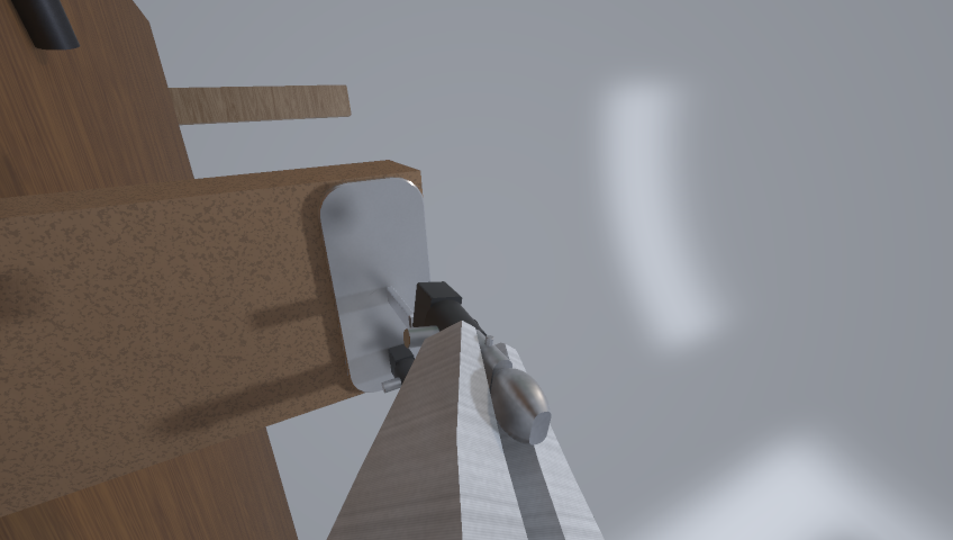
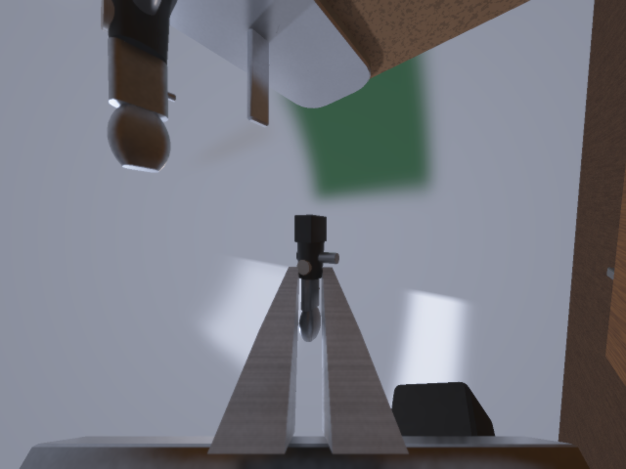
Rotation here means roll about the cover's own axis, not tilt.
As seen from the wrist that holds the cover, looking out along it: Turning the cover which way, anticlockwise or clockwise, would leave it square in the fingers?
Clockwise
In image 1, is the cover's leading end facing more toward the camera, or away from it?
Away
